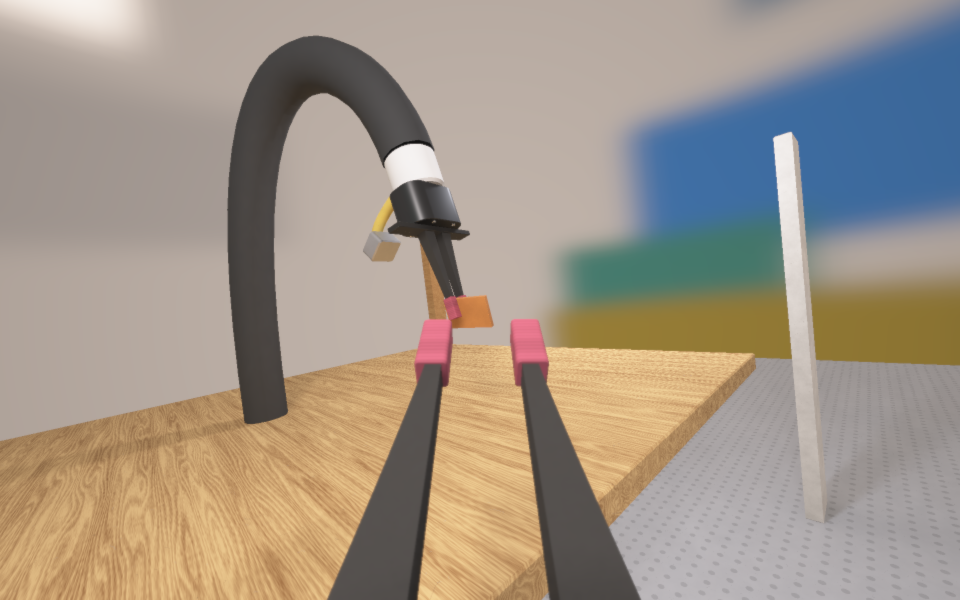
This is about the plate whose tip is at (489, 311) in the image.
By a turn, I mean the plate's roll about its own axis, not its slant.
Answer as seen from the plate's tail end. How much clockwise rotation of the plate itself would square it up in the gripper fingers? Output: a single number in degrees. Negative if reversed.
-14
